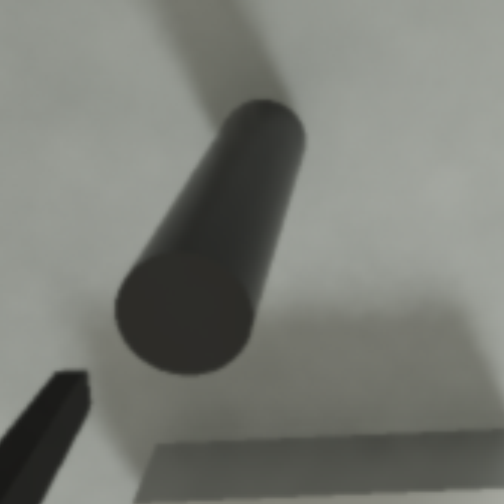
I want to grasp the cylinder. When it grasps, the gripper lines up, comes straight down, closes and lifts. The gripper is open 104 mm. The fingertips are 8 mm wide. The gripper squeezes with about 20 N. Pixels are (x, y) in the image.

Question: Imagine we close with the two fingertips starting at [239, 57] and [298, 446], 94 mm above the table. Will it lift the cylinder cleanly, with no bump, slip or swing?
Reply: No.
